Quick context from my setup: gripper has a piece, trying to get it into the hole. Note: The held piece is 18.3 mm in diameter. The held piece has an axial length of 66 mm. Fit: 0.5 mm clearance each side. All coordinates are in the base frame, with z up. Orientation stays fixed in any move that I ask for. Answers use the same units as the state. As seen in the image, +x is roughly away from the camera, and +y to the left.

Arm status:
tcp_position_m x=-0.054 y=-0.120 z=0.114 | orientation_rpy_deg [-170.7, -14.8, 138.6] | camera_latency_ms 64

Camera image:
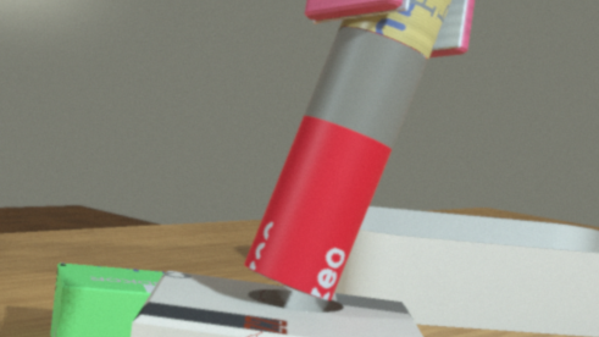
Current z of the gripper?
0.114

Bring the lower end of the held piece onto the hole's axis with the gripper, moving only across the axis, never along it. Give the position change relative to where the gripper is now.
x=0.005 y=-0.002 z=0.000
